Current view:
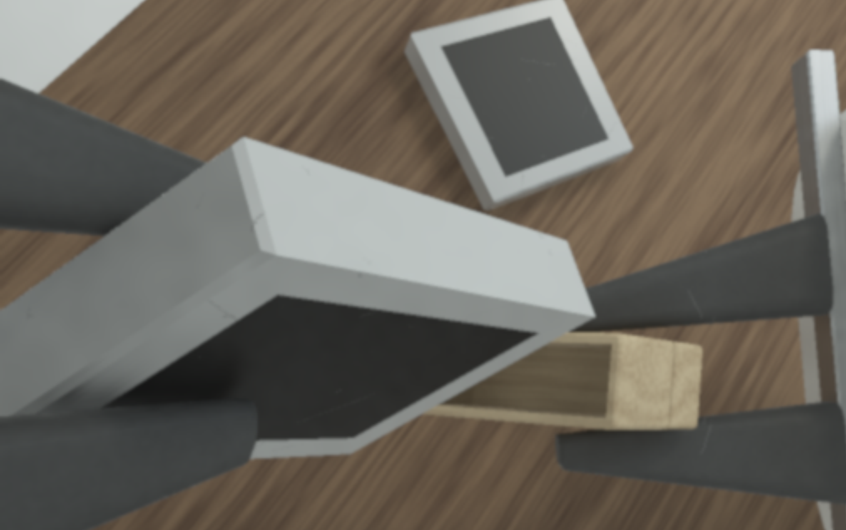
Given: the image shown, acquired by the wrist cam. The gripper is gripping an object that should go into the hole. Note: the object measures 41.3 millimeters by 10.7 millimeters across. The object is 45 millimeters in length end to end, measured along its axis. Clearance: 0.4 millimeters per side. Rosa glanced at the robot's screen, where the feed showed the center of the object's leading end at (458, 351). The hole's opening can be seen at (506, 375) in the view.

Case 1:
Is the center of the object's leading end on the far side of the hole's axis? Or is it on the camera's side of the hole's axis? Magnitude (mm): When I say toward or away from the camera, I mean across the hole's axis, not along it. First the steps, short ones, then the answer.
Leading end at (458, 351), hole at (506, 375)
Gap along the axis ≈ 25.1 mm
Pushed straight in, it lands at (584, 363)
Its miss has a component of 76.3 px towards the camera
Scale that way ≈ 4.78 px/mm
Offset = 76.3 / 4.78 = 16.0 mm
Final answer: camera's side, 16.0 mm
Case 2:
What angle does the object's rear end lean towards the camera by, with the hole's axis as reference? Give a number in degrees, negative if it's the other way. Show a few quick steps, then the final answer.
Leading end at (458, 351)
30 mm back along its center line: (246, 330)
If it were straight, that would be at (223, 329)
The difference has a component of 21.0 px towards the camera
At about 6.11 px/mm, that's 21.0 / 6.11 = 3.4 mm
Its rear end leans asin(3.4 / 30) = 7° that way, so its leading end points away from the camera
Final answer: 7
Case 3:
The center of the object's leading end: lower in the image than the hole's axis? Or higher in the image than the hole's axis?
higher
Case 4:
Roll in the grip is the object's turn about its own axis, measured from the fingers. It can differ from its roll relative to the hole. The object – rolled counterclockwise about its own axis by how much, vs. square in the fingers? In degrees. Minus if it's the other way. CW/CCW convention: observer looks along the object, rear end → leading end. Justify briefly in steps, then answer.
Across its leading end, its midline runs from (448, 319) to (469, 383)
Square in the fingers, that would run from (461, 315) to (455, 387)
So it's rolled about 27° counterclockwise
Final answer: 27
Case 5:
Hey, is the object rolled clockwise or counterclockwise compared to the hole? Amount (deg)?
counterclockwise, 28°
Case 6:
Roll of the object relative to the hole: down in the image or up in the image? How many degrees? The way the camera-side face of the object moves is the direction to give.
up, 28°
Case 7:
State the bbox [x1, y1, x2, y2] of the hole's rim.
[413, 338, 612, 418]
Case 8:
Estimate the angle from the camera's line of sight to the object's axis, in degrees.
41°
